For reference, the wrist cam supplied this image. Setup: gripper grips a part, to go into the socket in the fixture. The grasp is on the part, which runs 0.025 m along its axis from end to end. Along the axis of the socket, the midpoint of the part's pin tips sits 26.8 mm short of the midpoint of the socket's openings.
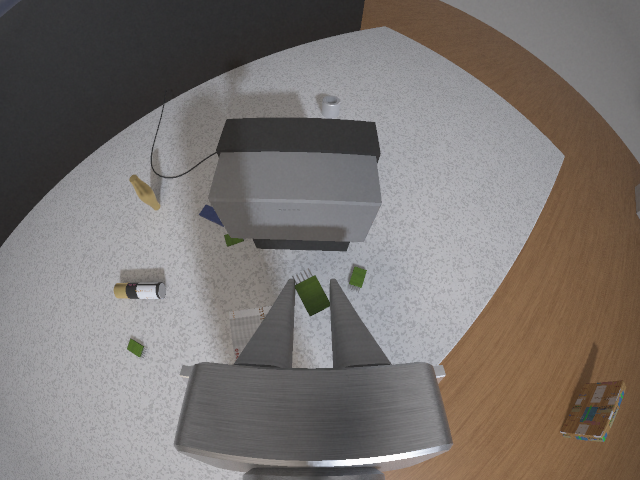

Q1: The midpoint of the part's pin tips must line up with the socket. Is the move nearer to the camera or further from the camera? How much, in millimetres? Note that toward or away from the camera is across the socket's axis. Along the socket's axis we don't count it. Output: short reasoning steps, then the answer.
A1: Tip at [300, 272], socket at [289, 210]
Gap along the axis ≈ 26.8 mm
Pushed straight in, it lands at [302, 231]
Its miss has a component of 20.0 px further from the camera
Scale that way ≈ 0.81 px/mm
Offset = 20.0 / 0.81 = 24.7 mm
Answer: nearer, 24.7 mm

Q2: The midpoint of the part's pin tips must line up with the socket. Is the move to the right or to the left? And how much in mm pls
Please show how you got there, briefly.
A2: Tip at [300, 272], socket at [289, 210]
Gap along the axis ≈ 26.8 mm
Pushed straight in, it lands at [302, 231]
Its miss has a component of 14.1 px to the right
Scale that way ≈ 1.72 px/mm
Offset = 14.1 / 1.72 = 8.2 mm
Answer: left, 8.2 mm

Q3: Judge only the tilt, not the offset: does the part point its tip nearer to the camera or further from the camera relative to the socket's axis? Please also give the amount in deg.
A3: 0°

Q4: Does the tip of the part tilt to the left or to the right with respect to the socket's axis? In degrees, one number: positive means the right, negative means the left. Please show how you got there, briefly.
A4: Tip at [300, 272]
20 mm back along its center line: [316, 302]
If it were straight, that would be at [299, 306]
The difference has a component of 17.0 px to the right
At about 1.77 px/mm, that's 17.0 / 1.77 = 9.6 mm
Its back end leans asin(9.6 / 20) = 29° that way, so its tip points to the left
Answer: -29
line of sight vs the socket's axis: 60°
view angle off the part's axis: 76°
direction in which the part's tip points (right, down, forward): [-0.46, -0.83, 0.31]
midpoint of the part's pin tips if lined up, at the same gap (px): [285, 256]
